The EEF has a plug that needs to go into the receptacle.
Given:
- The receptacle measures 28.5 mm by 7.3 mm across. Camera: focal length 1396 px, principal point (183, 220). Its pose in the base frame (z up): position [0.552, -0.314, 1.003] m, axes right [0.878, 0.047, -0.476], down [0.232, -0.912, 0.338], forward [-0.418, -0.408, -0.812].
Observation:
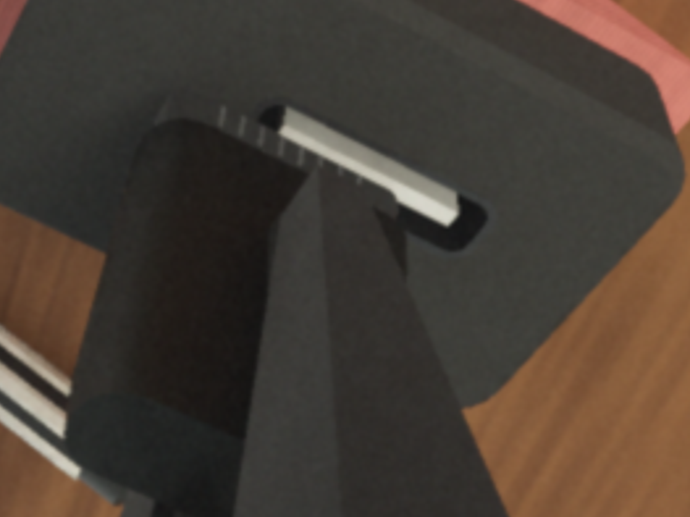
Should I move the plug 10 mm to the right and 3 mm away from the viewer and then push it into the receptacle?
Not yet. Swing the plug's tail end 2° to the right and 4° toward the viewer, pivoting on its tip. Then make that move, and slide it straight in.

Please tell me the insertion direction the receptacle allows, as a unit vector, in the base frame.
[-0.38, 0.20, -0.90]

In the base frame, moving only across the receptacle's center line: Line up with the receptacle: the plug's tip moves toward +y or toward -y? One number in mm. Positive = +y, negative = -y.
-3

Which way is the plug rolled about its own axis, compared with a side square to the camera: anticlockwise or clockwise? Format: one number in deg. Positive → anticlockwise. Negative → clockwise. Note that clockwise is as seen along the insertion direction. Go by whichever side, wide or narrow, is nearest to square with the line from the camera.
-23

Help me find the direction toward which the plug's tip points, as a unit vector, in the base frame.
[-0.34, 0.27, -0.90]

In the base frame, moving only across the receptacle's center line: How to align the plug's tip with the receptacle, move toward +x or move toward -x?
+x
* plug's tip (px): (277, 159)
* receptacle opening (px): (367, 180)
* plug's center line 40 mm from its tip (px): (237, 434)
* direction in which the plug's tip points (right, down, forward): [0.14, -0.63, 0.76]
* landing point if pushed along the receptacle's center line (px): (278, 153)
